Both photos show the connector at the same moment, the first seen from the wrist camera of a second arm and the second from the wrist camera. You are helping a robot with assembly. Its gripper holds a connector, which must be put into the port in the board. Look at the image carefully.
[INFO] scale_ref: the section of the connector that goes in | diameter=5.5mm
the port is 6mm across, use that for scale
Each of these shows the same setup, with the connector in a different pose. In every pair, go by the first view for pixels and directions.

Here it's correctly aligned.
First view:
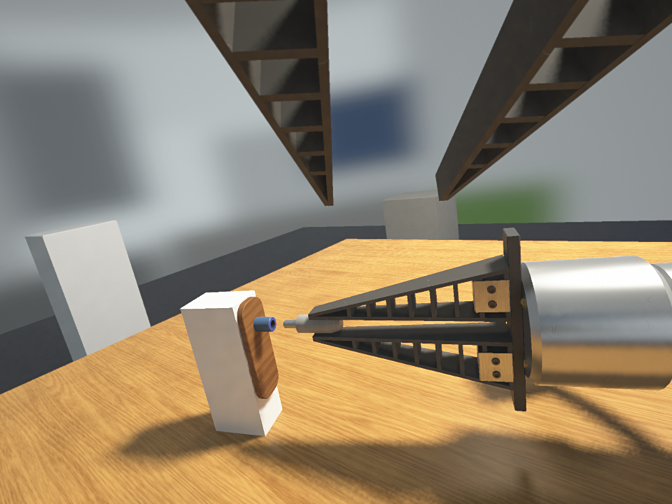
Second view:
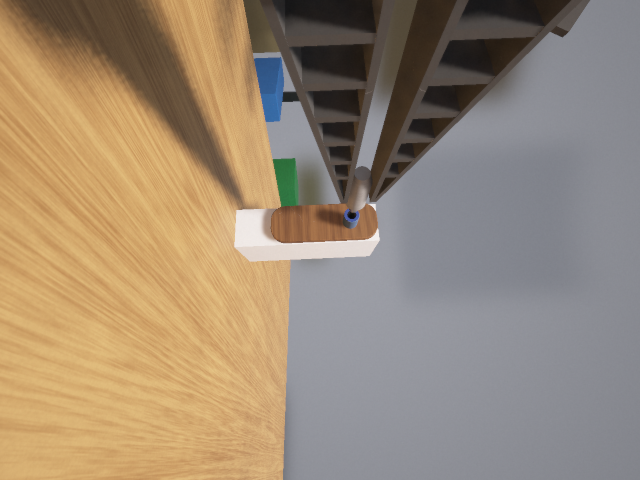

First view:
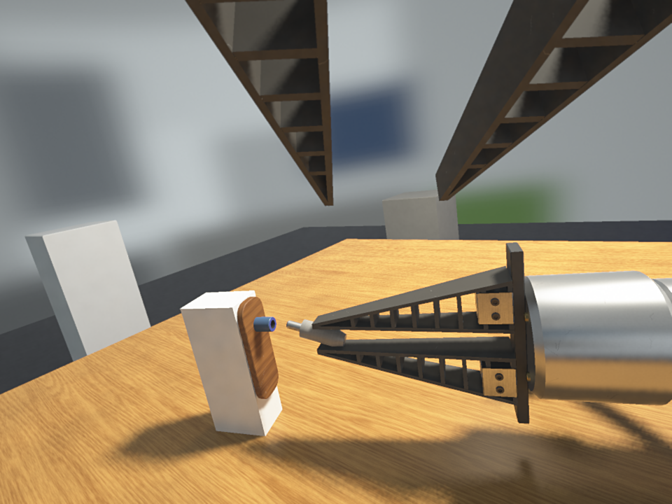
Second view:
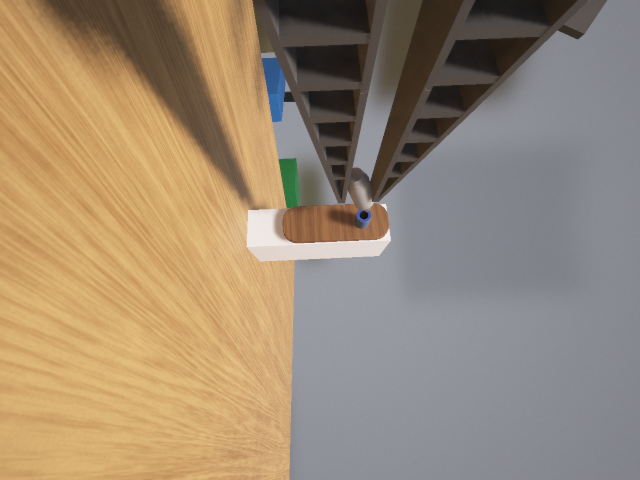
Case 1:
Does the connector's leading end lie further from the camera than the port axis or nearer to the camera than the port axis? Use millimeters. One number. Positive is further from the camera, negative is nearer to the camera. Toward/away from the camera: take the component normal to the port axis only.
0.0

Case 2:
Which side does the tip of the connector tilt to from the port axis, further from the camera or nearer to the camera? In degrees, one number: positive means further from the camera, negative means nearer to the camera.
-8

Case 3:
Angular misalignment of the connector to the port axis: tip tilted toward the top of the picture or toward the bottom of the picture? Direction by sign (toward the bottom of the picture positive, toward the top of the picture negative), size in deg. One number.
-15
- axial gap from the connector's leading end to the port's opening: 11.0 mm

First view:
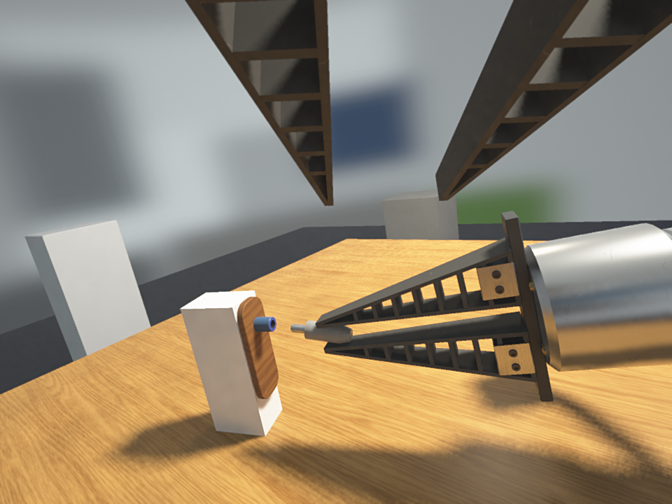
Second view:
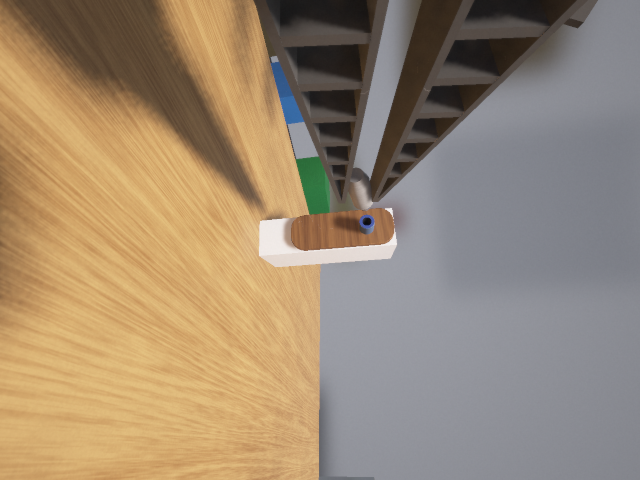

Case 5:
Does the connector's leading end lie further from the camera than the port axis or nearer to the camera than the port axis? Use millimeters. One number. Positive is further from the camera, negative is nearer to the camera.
-2.4

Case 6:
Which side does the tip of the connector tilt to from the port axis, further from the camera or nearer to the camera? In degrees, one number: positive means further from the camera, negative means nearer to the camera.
-4

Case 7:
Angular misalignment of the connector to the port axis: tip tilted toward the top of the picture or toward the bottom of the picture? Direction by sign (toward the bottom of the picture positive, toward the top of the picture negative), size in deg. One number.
-7
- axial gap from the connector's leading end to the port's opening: 15.5 mm

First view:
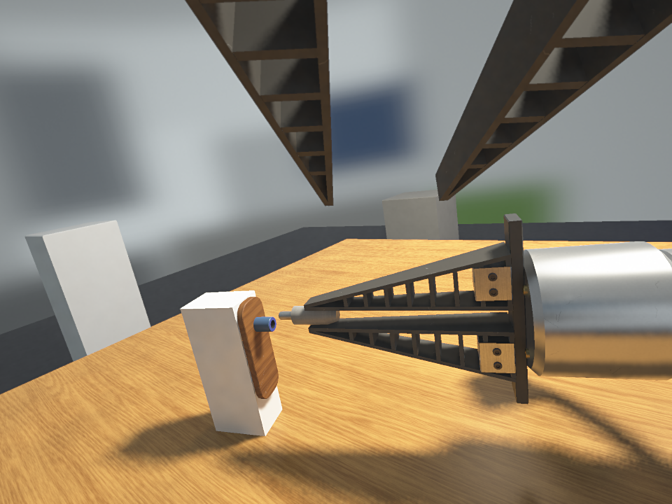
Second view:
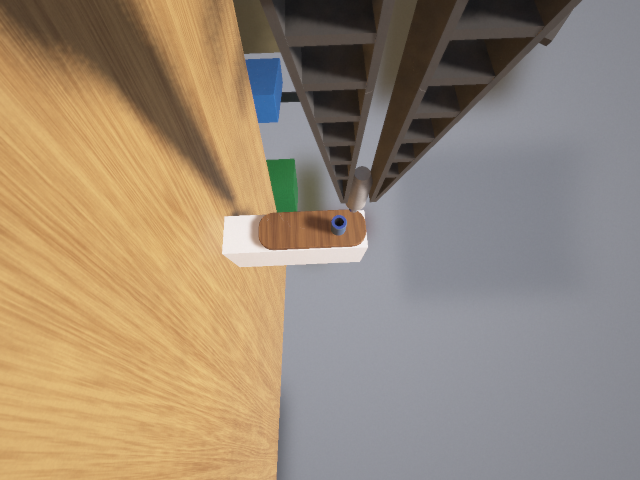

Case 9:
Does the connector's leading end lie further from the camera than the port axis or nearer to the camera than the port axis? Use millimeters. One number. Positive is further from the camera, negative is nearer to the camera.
-7.6

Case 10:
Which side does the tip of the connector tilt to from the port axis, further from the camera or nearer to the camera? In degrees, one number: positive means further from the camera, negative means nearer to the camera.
0

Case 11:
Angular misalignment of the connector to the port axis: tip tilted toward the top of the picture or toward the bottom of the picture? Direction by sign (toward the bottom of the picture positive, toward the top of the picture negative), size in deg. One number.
0
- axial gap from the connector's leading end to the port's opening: 9.4 mm

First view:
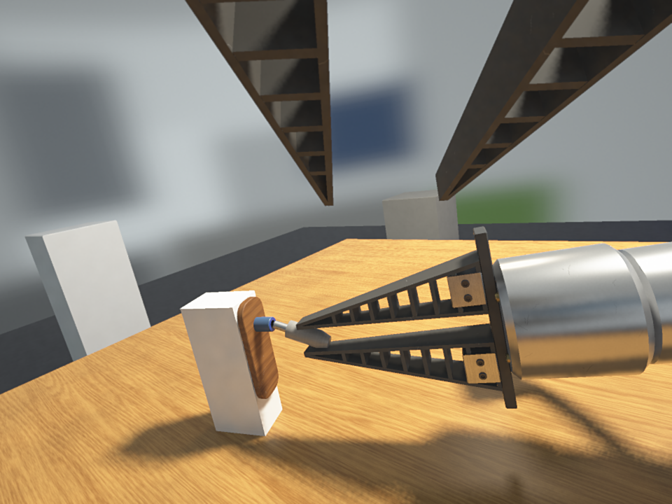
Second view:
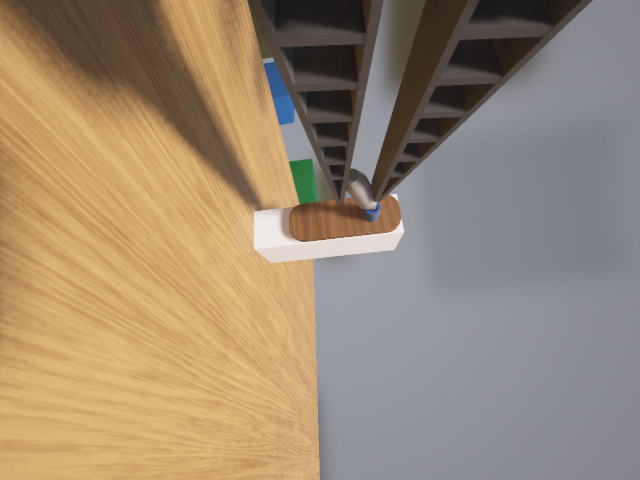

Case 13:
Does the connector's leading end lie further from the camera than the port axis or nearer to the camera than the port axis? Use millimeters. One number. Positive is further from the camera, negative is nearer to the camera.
0.2

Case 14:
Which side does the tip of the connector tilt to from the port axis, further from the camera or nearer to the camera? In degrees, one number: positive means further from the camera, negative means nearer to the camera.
-8

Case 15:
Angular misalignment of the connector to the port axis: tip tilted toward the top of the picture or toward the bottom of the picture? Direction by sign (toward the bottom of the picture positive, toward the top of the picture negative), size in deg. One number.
-17
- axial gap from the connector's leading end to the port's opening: 0.8 mm

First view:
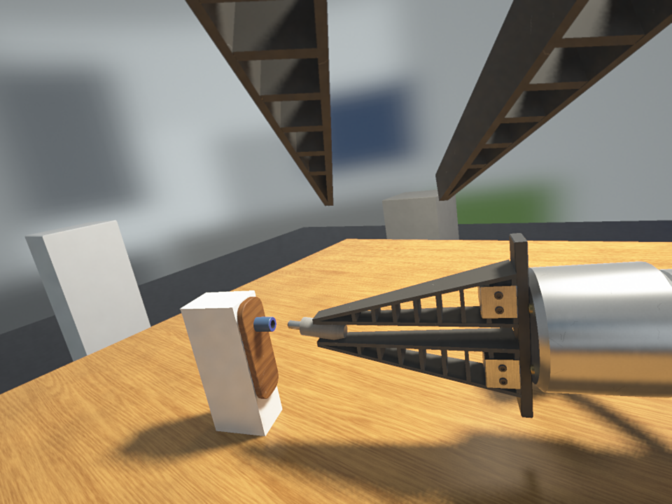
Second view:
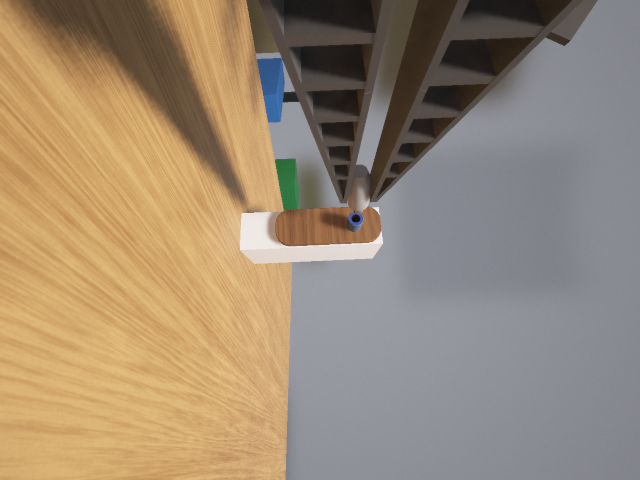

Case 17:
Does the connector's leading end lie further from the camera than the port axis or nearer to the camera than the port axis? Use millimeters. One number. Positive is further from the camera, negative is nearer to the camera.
0.1

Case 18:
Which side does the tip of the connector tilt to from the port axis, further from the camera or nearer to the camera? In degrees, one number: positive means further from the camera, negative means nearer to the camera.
1

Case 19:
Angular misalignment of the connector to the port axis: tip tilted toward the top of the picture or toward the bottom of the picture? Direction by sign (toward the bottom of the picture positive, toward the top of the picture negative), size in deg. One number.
-7
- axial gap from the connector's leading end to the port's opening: 12.0 mm
